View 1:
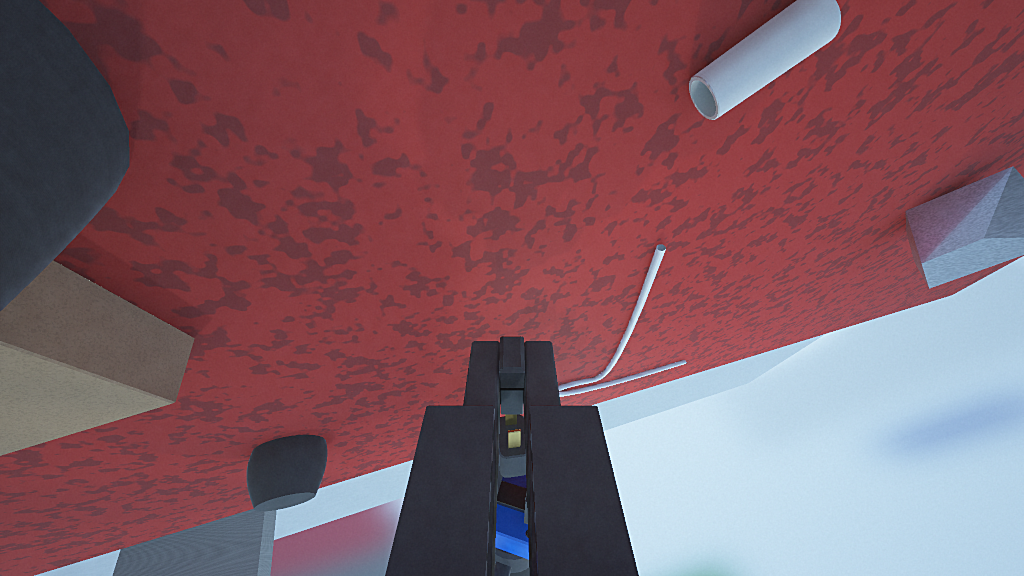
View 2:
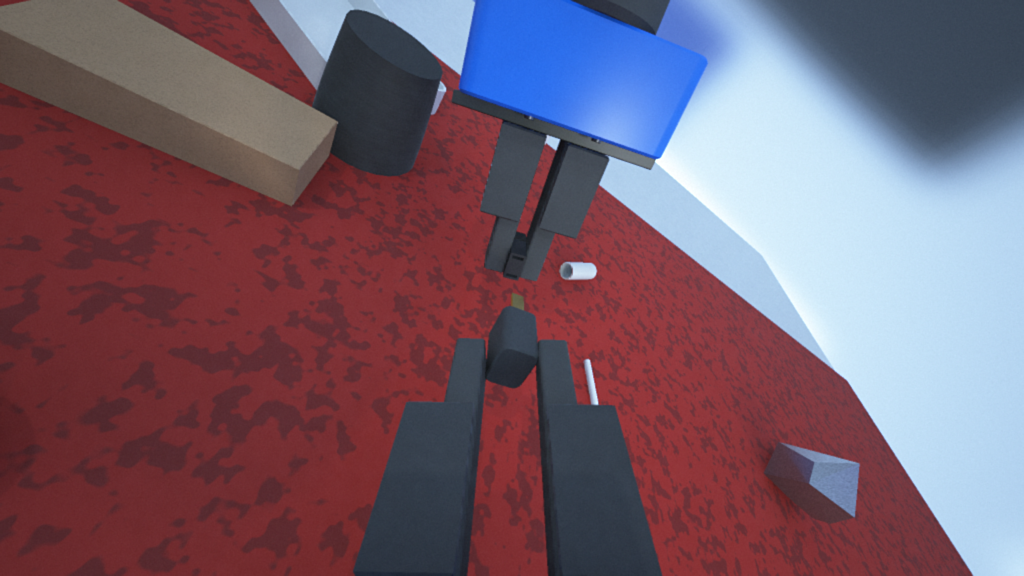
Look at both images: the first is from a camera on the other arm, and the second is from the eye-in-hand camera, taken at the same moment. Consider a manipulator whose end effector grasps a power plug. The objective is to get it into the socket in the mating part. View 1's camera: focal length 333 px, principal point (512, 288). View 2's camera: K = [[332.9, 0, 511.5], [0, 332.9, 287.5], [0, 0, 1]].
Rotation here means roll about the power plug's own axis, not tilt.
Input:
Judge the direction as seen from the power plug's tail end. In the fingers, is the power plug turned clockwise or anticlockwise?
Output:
Clockwise
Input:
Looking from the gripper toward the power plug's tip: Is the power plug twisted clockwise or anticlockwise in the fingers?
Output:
Clockwise
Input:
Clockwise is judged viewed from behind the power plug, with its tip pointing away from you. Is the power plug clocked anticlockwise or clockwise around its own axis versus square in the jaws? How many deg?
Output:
24° clockwise
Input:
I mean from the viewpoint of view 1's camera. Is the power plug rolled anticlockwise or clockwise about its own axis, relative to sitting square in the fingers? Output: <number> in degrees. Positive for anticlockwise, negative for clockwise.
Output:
+24
